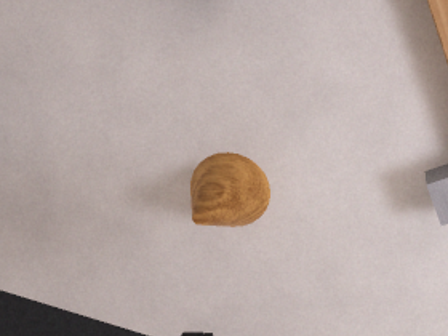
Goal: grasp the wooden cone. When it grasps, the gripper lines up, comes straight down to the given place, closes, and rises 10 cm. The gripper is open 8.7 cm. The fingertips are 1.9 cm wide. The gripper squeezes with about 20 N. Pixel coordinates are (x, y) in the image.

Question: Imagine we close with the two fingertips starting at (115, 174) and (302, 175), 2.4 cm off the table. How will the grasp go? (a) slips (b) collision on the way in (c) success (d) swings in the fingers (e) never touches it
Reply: a
